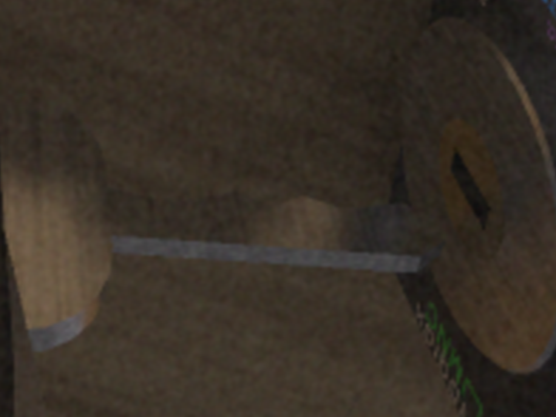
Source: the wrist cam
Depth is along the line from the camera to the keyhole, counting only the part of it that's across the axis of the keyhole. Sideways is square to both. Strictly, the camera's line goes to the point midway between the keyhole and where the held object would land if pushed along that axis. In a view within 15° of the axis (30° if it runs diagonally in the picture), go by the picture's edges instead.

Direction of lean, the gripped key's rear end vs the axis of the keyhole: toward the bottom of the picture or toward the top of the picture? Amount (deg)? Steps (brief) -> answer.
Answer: Tip at (439, 238)
30 mm back along its center line: (125, 217)
If it were straight, that would be at (127, 267)
The difference has a component of 49.8 px toward the top of the picture
At about 11.29 px/mm, that's 49.8 / 11.29 = 4.4 mm
Its rear end leans asin(4.4 / 30) = 8° that way, so its tip points toward the bottom of the picture
=> 8 deg up
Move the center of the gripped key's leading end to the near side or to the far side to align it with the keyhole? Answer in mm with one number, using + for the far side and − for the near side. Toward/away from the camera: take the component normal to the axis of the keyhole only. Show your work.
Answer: Tip at (439, 238), keyhole at (470, 188)
Gap along the axis ≈ 1.3 mm
Pushed straight in, it lands at (453, 237)
Its miss has a component of 26.9 px to the far side
Scale that way ≈ 4.44 px/mm
Offset = 26.9 / 4.44 = 6.1 mm
=> -6.1
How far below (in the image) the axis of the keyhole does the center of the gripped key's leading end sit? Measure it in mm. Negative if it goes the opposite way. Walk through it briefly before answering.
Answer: Tip at (439, 238), keyhole at (470, 188)
Gap along the axis ≈ 1.3 mm
Pushed straight in, it lands at (453, 237)
Its miss has a component of 47.6 px toward the bottom of the picture
Scale that way ≈ 11.5 px/mm
Offset = 47.6 / 11.5 = 4.1 mm
=> 4.1
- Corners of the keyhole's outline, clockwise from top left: (456, 147), (490, 208), (484, 231), (450, 169)
